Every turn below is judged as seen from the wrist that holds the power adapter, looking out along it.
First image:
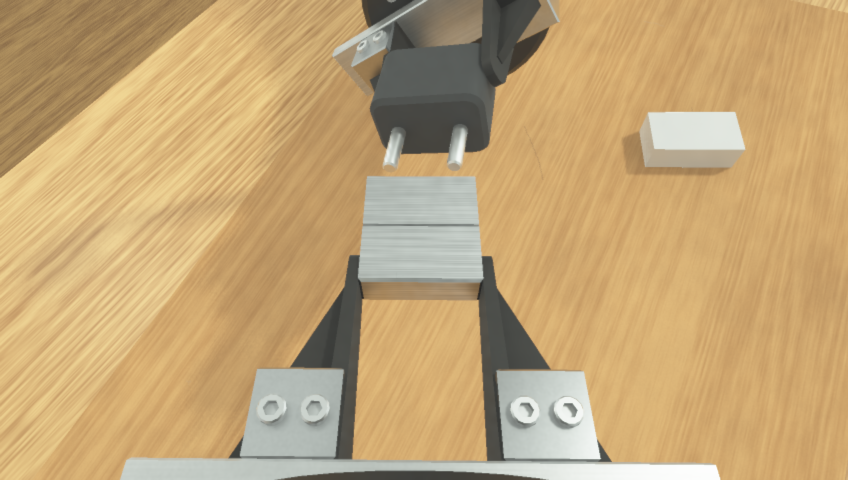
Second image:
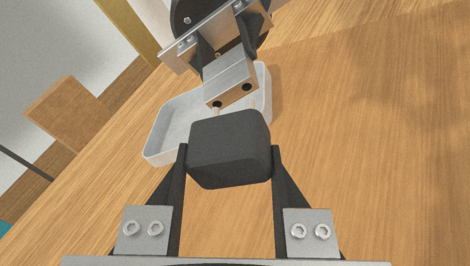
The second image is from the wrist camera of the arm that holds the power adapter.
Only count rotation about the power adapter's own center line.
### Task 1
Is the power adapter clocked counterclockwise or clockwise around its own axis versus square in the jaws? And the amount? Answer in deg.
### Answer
23° counterclockwise
